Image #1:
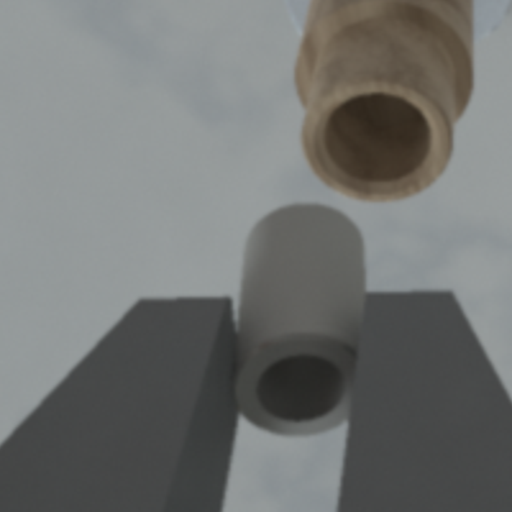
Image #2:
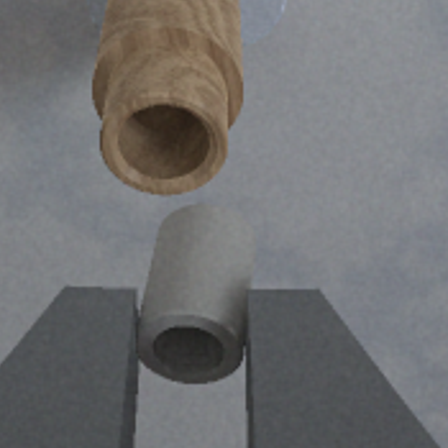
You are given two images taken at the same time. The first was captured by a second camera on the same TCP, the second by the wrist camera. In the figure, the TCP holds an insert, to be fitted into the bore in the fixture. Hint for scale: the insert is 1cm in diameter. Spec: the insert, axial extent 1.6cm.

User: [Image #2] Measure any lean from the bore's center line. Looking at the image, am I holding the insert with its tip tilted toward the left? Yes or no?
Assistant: No
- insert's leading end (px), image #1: (304, 251)
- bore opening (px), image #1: (377, 143)
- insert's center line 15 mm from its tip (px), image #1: (301, 380)
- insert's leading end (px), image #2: (206, 241)
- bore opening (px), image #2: (163, 147)
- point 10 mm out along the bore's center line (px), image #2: (159, 199)
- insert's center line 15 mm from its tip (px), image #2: (189, 344)
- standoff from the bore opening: 16 mm
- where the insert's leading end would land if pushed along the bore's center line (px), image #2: (207, 151)
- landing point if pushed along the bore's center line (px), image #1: (324, 140)
